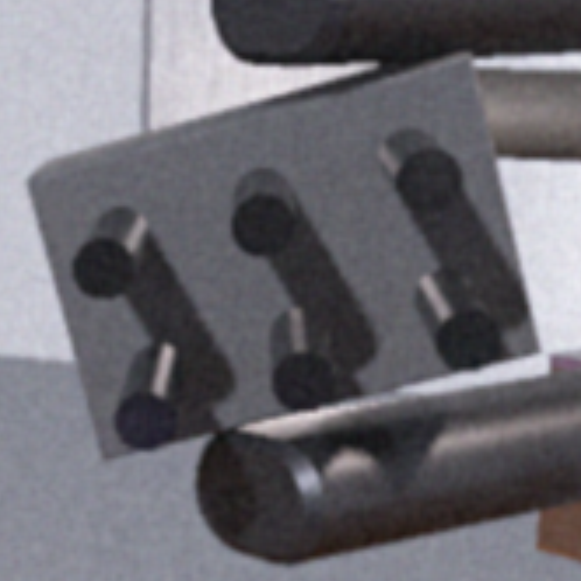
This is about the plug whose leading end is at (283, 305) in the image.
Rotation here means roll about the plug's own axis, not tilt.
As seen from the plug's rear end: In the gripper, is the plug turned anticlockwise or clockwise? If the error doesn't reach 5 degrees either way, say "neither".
clockwise
